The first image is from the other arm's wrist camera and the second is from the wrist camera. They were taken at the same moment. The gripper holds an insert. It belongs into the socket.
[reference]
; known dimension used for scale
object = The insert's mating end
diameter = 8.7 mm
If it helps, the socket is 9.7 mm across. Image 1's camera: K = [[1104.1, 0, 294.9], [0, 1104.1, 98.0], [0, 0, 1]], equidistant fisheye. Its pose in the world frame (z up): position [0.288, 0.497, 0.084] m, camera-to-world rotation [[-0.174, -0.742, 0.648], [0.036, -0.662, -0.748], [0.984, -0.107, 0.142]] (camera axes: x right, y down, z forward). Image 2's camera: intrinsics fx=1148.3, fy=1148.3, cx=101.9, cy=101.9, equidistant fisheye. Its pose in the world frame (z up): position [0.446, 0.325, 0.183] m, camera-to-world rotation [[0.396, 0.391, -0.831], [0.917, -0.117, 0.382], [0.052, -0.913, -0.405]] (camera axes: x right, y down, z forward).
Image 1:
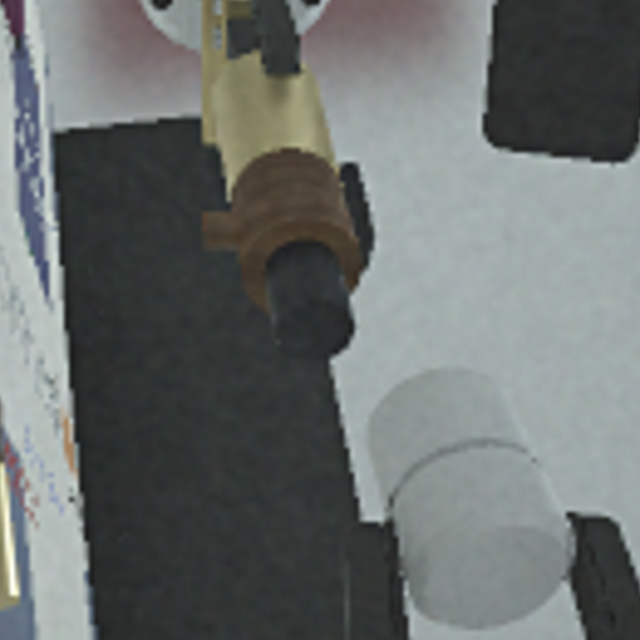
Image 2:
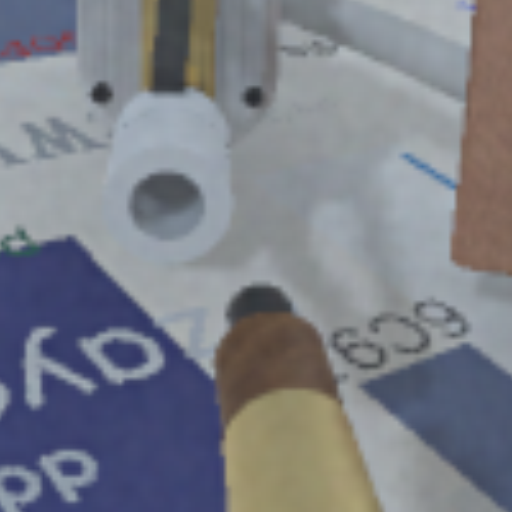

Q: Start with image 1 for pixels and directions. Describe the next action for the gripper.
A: Tilt the insert's tail end 4° away from the camera, pivoting on its tip. Shift the insert 9.5 mm right and 15.8 mm away from the camera. Then push it straight in.

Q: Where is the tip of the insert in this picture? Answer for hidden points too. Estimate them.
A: [315, 332]

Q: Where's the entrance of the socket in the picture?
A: [439, 428]

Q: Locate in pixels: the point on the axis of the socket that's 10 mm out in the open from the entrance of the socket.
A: [420, 378]

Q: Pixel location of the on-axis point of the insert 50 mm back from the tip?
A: [270, 122]

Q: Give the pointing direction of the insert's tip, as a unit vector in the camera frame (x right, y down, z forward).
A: [0.11, 0.42, -0.90]

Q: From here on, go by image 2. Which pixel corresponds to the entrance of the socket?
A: [166, 206]

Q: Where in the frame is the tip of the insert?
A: [258, 311]

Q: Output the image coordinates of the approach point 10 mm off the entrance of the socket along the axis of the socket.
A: [164, 242]

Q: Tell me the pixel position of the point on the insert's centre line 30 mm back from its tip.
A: [290, 452]

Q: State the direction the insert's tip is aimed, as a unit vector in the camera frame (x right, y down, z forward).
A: [0.00, -0.35, 0.94]

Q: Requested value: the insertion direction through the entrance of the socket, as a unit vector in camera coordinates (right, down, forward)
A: [0.08, -0.35, 0.93]

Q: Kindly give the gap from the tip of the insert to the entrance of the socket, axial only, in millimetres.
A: 2.4 mm

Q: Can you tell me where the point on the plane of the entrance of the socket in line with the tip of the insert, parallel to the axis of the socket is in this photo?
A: [258, 302]

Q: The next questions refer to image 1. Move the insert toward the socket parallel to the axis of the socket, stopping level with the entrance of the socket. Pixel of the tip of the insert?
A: [318, 344]

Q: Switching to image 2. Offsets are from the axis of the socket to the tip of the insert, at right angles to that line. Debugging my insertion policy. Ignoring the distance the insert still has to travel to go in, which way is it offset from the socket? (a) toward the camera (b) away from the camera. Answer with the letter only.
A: b

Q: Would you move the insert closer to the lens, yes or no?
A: Yes

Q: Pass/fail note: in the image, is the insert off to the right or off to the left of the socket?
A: Off to the right

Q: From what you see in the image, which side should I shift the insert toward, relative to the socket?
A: The left
